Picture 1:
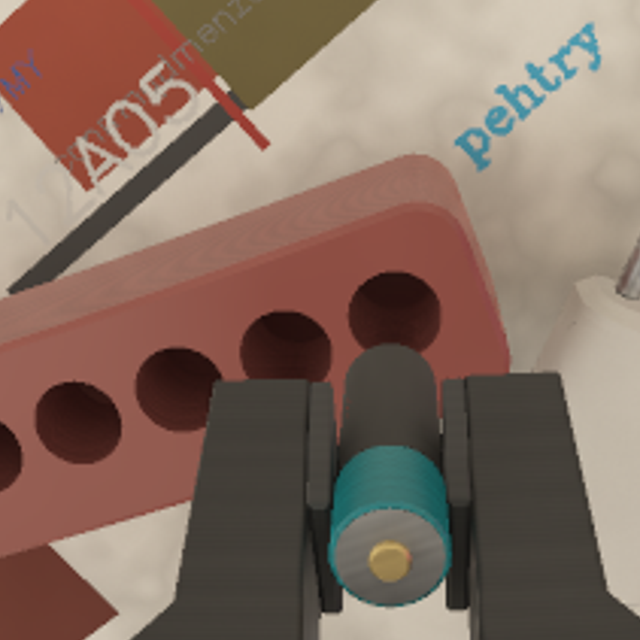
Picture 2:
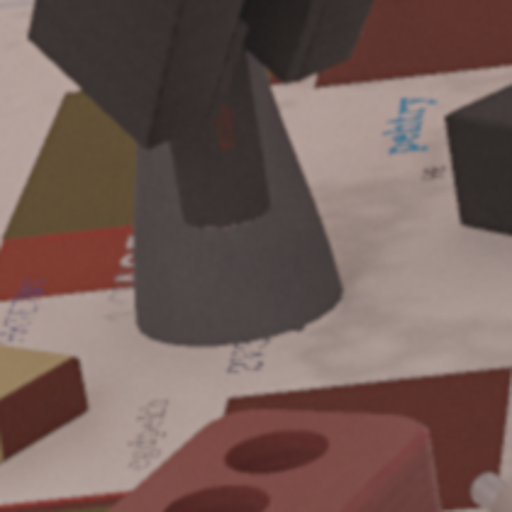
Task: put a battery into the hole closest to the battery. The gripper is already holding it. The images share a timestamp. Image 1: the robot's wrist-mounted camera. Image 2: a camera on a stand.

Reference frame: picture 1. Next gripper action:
Move the battery 1 mm further from the camera. Then guide it straight in.
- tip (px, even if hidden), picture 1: (390, 385)
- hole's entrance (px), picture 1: (394, 316)
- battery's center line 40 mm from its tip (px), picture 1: (390, 537)
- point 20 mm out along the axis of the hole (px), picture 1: (394, 364)
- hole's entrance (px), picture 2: (276, 451)
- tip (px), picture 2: (227, 214)
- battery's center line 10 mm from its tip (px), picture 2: (213, 133)
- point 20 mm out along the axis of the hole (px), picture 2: (250, 296)
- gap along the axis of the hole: 30 mm
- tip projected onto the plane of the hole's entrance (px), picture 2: (267, 451)
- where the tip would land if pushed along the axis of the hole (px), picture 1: (391, 309)
